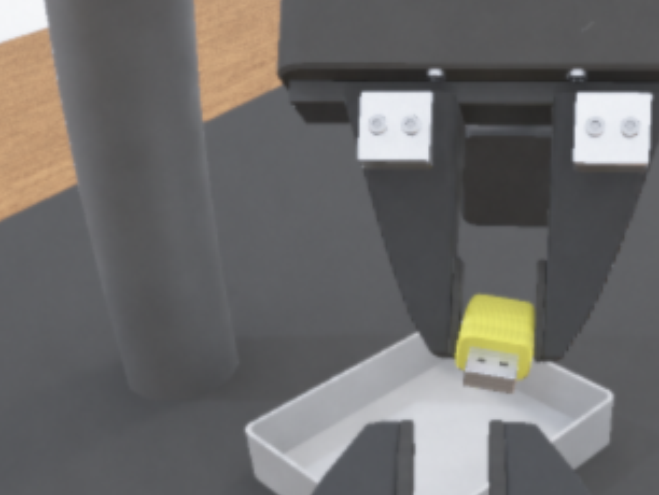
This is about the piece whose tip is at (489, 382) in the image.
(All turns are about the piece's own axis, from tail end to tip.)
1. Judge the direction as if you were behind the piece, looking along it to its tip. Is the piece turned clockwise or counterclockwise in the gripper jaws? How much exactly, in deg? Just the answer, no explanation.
counterclockwise, 9 degrees
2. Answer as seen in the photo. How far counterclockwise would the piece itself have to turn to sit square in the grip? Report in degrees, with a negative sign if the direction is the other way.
9
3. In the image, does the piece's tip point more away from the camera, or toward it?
toward
